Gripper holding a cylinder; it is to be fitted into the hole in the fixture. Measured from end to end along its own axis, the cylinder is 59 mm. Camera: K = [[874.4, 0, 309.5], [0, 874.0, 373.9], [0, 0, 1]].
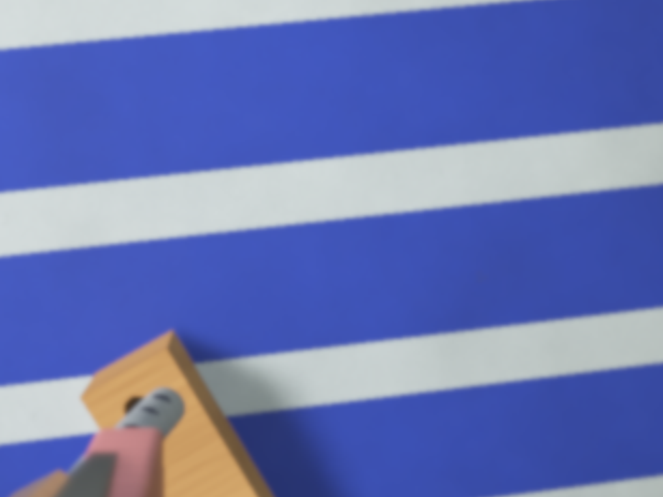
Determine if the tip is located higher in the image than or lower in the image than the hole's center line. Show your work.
Tip at (165, 406), hole at (138, 409)
Gap along the axis ≈ 71.0 mm
Pushed straight in, it lands at (187, 327)
Its miss has a component of 80.9 px up in the image
Scale that way ≈ 4.26 px/mm
Offset = 80.9 / 4.26 = 19.0 mm
So: Higher
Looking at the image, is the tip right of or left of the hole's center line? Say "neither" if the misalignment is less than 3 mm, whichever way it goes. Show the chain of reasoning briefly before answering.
Tip at (165, 406), hole at (138, 409)
Gap along the axis ≈ 71.0 mm
Pushed straight in, it lands at (187, 327)
Its miss has a component of 52.1 px right
Scale that way ≈ 4.4 px/mm
Offset = 52.1 / 4.4 = 11.8 mm
So: Right
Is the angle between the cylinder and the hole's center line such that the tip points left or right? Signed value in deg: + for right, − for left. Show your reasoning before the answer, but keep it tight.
Tip at (165, 406)
10 mm back along its center line: (147, 426)
If it were straight, that would be at (160, 424)
The difference has a component of 14.0 px left
At about 7.33 px/mm, that's 14.0 / 7.33 = 1.9 mm
Its rear end leans asin(1.9 / 10) = 11° that way, so its tip points right
So: 11
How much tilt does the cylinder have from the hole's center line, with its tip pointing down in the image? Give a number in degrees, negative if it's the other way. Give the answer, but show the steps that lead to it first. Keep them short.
Tip at (165, 406)
10 mm back along its center line: (147, 426)
If it were straight, that would be at (160, 424)
The difference has a component of 1.8 px down in the image
At about 6.98 px/mm, that's 1.8 / 6.98 = 0.3 mm
Its rear end leans asin(0.3 / 10) = 2° that way, so its tip points up in the image
So: -2
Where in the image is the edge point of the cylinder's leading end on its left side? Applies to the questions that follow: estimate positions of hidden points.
(145, 405)
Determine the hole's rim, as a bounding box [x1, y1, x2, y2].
[123, 395, 152, 423]
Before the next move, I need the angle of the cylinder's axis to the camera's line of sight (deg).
22°
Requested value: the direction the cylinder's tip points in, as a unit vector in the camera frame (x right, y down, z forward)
[0.10, -0.24, 0.97]
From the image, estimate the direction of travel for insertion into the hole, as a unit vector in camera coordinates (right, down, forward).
[-0.09, -0.22, 0.97]
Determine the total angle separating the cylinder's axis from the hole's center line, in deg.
11°
